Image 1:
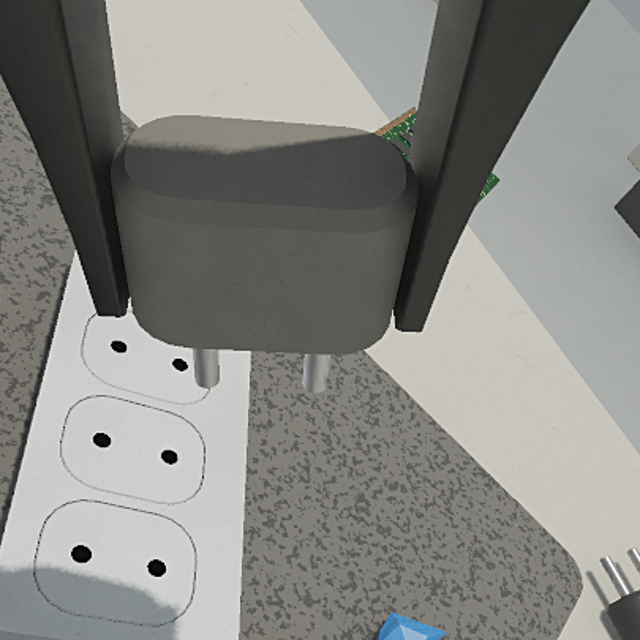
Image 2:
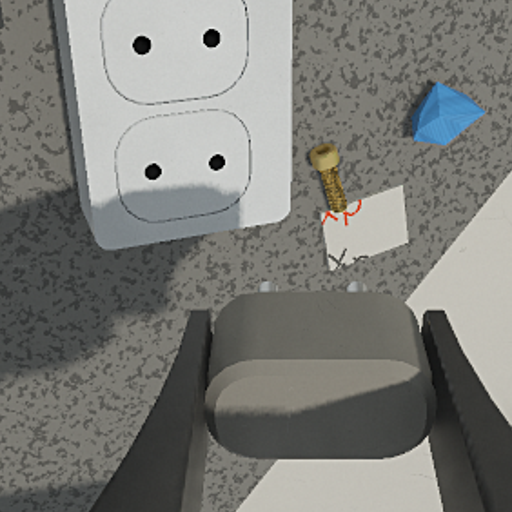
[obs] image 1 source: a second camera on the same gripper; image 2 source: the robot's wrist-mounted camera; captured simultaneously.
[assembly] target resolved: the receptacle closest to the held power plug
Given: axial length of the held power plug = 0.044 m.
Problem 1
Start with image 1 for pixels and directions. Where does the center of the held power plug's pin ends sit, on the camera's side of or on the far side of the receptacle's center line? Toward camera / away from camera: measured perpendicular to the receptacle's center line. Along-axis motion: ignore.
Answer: far side
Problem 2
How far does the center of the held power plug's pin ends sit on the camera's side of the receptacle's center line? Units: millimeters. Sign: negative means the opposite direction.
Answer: -2.7
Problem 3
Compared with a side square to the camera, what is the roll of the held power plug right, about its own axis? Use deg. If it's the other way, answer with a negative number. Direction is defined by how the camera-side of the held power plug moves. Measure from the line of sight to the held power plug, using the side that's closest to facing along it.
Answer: 0
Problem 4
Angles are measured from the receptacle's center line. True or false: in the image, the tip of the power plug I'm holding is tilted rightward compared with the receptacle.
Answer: True
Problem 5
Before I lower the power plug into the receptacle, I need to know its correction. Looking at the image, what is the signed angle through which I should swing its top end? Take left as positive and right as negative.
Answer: -20°
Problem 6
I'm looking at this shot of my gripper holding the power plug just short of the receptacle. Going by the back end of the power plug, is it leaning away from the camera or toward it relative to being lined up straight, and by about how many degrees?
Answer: Toward the camera, 8°
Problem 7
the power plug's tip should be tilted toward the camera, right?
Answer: yes
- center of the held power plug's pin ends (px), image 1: [261, 383]
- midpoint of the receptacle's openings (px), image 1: [119, 561]
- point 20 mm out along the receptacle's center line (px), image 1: [140, 524]
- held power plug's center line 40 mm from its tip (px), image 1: [267, 186]
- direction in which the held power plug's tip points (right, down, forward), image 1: [-0.09, 0.56, 0.83]
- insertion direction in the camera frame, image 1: [-0.45, 0.51, 0.73]
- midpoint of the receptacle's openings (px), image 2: [185, 167]
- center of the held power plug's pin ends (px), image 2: [312, 288]
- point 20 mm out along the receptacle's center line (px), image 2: [205, 193]
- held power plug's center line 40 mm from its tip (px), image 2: [319, 404]
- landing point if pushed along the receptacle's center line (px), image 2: [207, 162]
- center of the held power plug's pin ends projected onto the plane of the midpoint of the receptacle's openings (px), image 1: [145, 564]
